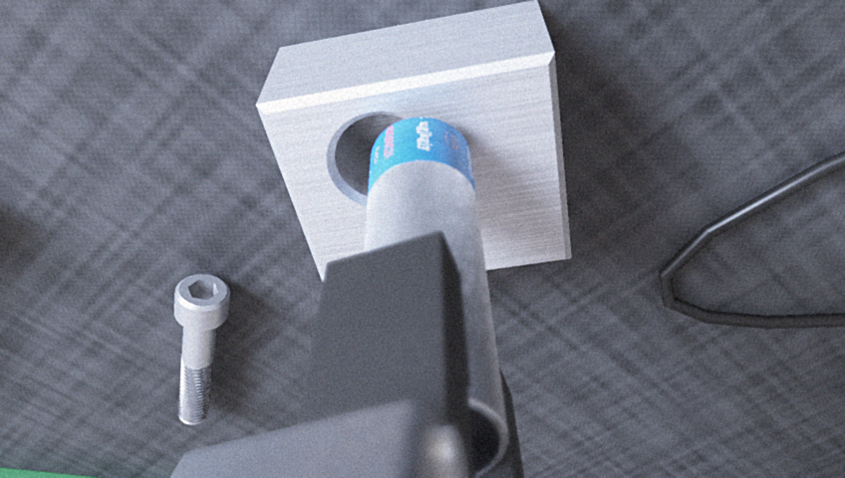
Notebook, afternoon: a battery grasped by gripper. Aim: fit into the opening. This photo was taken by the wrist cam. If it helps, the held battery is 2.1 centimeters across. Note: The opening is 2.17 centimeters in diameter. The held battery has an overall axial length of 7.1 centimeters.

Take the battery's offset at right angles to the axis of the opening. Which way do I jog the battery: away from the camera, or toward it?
away
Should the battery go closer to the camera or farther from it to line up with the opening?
Farther
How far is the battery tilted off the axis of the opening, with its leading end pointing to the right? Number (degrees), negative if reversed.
-2
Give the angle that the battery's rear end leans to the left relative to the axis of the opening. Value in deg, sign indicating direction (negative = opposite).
-2
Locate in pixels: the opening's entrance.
(384, 163)
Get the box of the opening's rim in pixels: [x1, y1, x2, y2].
[334, 118, 433, 203]
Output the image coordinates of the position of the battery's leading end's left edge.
(371, 157)
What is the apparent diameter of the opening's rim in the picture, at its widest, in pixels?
100 px
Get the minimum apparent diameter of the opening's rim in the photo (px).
85 px
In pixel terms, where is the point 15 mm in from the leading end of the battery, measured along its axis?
(422, 202)
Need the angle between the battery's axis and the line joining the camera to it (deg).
33 degrees
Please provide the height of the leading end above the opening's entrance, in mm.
3.2 mm
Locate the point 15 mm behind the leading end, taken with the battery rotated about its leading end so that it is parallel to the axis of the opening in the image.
(420, 201)
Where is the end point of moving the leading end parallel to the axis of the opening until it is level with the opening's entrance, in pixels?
(421, 152)
